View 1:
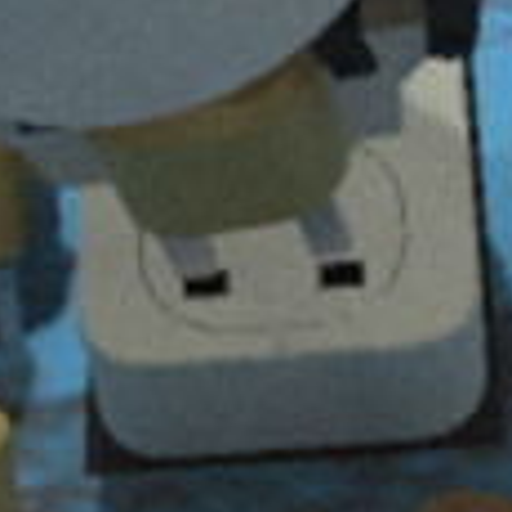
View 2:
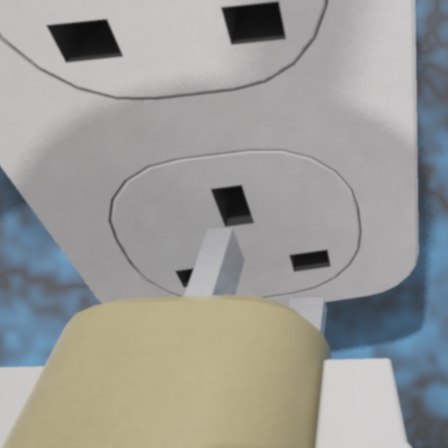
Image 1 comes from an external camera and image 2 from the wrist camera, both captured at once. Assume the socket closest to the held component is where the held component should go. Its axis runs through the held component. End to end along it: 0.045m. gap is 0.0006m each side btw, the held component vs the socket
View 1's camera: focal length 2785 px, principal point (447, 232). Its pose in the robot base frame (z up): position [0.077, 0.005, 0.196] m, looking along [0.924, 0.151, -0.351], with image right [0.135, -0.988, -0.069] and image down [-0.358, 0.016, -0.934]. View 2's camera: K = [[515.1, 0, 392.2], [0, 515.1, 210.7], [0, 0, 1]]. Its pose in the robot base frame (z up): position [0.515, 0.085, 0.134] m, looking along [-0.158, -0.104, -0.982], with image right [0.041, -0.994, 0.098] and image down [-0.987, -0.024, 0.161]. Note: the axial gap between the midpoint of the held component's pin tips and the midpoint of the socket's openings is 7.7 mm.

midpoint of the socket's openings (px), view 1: (271, 231)
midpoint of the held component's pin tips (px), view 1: (263, 208)
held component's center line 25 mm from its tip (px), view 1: (224, 116)
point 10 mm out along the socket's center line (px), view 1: (265, 195)
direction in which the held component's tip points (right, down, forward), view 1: [0.19, 0.55, 0.81]
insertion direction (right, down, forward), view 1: [0.04, 0.58, 0.81]
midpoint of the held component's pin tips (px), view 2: (238, 271)
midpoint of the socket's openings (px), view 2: (243, 235)
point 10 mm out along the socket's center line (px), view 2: (240, 277)
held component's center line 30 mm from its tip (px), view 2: (191, 444)
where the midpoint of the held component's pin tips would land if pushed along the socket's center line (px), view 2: (241, 239)
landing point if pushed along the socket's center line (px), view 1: (268, 236)
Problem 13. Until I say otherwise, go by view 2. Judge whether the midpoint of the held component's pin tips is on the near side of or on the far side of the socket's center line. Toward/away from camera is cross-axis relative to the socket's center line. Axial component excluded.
far side
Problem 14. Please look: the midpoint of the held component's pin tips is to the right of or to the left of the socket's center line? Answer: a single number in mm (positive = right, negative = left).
0
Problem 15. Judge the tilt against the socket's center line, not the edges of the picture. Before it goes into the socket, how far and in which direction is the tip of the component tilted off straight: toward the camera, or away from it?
2.9° toward the camera
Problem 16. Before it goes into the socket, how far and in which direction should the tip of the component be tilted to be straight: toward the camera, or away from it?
2.9° away from the camera
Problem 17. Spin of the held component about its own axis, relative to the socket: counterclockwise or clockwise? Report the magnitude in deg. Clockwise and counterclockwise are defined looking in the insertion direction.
0.0 deg
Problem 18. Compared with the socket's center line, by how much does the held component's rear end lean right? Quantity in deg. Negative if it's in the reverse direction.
-8.0
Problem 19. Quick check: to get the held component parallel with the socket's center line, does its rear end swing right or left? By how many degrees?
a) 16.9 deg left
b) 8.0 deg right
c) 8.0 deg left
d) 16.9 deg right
b
